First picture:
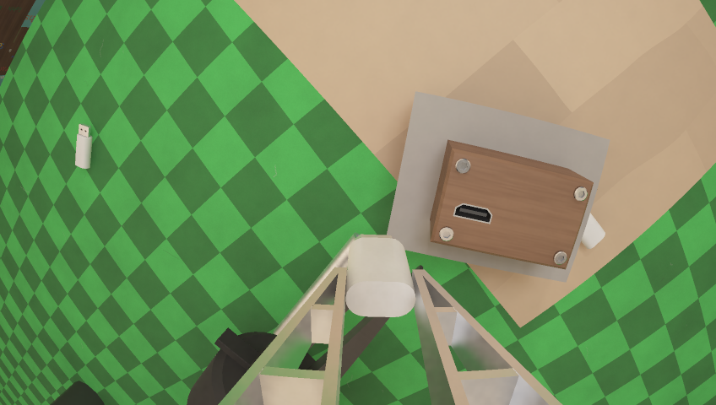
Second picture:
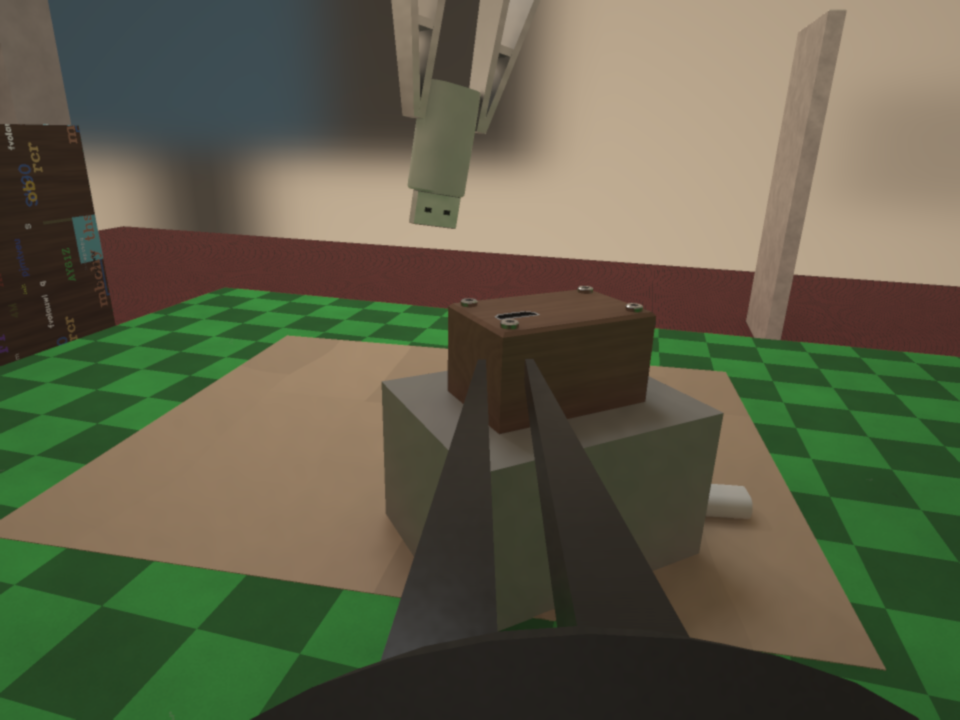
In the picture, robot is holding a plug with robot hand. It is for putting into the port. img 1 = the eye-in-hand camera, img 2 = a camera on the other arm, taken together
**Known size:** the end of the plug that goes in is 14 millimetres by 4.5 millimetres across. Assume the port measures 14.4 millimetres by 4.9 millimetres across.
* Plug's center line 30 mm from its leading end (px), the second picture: [447, 113]
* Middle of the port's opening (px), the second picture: [515, 315]
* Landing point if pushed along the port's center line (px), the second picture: [431, 333]

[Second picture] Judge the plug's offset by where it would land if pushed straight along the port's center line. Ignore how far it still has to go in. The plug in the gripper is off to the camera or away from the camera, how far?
To the camera, 23 mm.

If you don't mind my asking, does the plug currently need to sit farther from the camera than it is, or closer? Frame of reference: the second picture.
farther
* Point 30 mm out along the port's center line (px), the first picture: [483, 239]
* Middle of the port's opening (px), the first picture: [473, 212]

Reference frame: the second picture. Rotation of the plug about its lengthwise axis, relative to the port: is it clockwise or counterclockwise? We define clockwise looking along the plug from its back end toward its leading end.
Counterclockwise

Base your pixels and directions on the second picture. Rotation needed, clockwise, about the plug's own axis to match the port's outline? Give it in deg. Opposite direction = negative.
+8

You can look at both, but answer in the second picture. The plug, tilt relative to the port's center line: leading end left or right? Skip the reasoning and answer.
Left

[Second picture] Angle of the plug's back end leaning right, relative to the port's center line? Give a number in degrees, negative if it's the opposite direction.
+9
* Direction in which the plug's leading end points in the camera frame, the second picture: [-0.17, 0.95, 0.27]

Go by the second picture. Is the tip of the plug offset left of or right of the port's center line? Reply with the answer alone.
Left

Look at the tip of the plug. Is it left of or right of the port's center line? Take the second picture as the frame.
Left
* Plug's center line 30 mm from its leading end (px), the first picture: [379, 286]
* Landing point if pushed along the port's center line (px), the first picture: [386, 212]
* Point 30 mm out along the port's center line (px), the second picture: [520, 224]
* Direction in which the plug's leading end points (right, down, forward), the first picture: [0.00, -0.27, 0.96]

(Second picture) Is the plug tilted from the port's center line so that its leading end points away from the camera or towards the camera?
Towards

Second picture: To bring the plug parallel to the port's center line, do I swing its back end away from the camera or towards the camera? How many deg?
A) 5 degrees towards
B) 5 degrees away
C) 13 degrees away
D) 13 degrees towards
A
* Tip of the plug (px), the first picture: [375, 240]
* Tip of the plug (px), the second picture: [431, 225]
